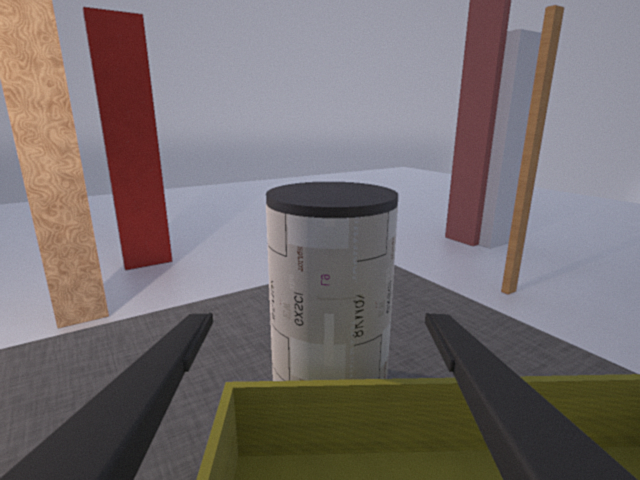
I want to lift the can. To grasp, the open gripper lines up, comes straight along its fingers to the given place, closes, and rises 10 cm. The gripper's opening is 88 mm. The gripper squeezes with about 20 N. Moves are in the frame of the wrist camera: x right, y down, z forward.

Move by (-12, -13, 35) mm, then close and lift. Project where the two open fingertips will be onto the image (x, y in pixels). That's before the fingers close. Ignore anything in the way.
(207, 278) and (382, 278)

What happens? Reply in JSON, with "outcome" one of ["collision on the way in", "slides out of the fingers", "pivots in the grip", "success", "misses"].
{"outcome": "collision on the way in"}

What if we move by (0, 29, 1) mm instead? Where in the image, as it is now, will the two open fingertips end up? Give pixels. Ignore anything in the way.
(213, 386) and (424, 386)

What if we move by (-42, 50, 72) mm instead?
(174, 377) and (322, 377)

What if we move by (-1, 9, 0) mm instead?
(211, 339) and (423, 339)

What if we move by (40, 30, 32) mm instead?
(312, 365) and (489, 366)
